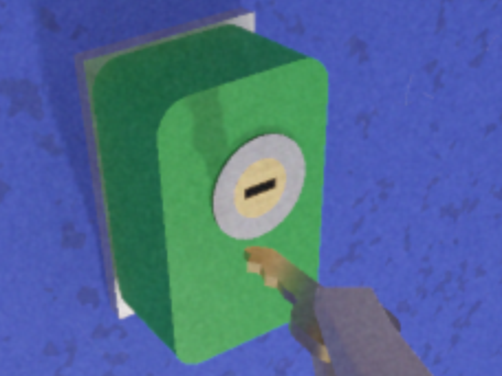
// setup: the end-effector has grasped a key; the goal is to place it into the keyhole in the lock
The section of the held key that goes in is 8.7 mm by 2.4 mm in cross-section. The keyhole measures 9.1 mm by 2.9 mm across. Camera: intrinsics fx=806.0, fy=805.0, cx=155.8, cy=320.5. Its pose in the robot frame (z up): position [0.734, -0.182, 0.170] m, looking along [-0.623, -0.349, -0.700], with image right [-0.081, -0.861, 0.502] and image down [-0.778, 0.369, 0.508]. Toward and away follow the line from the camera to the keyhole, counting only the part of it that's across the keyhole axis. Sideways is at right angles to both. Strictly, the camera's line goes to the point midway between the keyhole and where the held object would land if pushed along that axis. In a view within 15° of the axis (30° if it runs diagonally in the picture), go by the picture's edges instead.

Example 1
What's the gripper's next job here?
Twist the key 6° counterclockwise, as seen from its tail end. Shift the key 13.2 mm up in the image. Then guide it straight in.

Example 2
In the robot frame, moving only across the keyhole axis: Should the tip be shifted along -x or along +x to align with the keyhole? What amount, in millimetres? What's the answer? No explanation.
+x, 9.3 mm

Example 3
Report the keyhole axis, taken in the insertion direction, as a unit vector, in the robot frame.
[0.00, 0.00, -1.00]

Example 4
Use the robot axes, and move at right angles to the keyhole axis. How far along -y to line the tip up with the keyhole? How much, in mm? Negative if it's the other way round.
9.3

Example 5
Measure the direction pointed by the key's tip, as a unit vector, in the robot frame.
[-0.01, -0.02, -1.00]
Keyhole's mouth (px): [260, 188]
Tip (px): [248, 251]
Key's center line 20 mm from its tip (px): [303, 294]
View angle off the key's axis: 46°
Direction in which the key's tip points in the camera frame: [-0.49, -0.50, 0.71]
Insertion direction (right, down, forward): [-0.50, -0.51, 0.70]
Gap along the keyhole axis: 8.3 mm
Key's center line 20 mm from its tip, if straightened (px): [304, 294]
